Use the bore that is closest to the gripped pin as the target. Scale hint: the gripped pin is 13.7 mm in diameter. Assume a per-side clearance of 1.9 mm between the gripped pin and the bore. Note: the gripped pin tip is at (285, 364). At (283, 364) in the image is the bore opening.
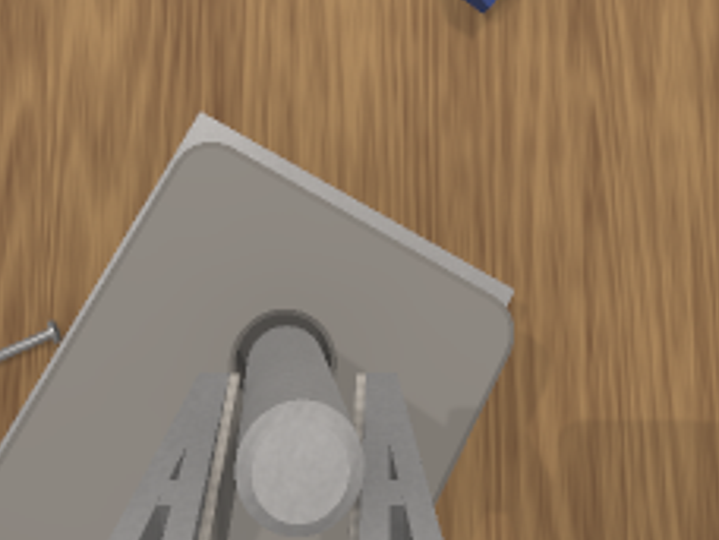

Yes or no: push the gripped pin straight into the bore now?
Yes. It's lined up and straight, so slide it straight in.
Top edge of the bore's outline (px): (284, 314)
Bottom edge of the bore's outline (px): (282, 415)
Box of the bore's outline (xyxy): [234, 314, 330, 415]
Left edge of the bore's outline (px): (234, 365)
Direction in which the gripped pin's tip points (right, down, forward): [-0.12, 0.19, 0.97]
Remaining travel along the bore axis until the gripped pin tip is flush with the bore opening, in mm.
Can't tell exactly from nearly end-on: probably 0 to 9 mm. A look from the side would settle it.
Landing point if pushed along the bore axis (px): (285, 363)
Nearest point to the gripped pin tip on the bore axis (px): (283, 365)
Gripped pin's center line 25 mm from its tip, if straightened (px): (288, 386)
